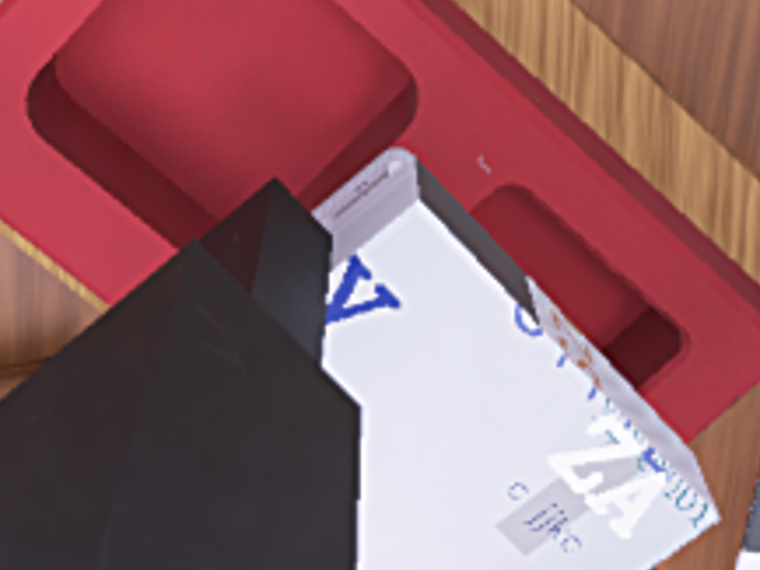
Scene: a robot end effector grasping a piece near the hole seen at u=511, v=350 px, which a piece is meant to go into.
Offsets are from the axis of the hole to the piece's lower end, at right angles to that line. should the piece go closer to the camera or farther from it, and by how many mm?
farther from the camera, 8 mm
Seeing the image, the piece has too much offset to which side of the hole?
The left
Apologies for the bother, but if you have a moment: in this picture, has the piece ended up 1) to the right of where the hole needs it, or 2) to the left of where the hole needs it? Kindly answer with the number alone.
2
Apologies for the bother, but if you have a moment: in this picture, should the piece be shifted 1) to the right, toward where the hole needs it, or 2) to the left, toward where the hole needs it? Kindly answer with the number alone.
1
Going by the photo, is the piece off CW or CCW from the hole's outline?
It's off 6° CW.
